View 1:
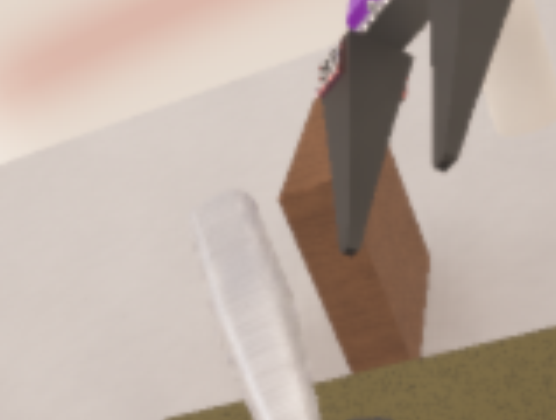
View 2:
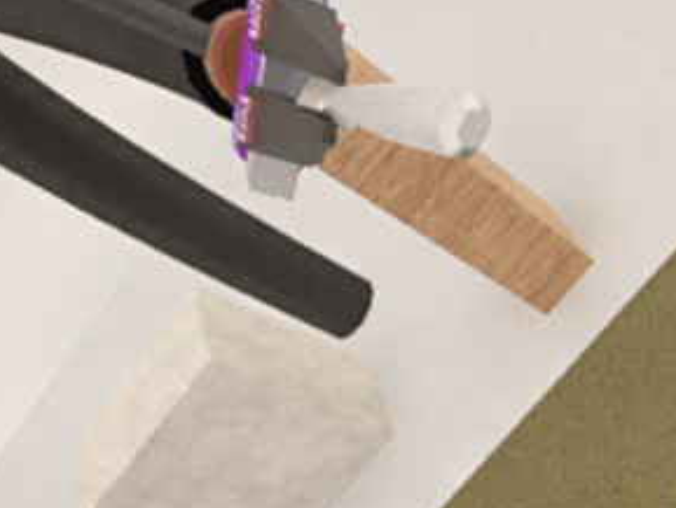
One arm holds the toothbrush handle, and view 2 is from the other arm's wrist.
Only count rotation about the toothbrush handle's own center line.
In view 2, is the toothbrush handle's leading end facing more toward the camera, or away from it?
Toward
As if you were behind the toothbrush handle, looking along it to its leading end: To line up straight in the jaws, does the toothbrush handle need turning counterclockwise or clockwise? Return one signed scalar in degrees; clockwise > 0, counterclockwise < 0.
19.7
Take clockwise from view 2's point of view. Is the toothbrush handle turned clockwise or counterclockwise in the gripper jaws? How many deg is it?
19.7 degrees clockwise
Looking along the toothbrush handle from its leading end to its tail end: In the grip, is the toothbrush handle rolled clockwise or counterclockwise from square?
Clockwise
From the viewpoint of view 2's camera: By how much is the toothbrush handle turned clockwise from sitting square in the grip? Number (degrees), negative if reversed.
19.7
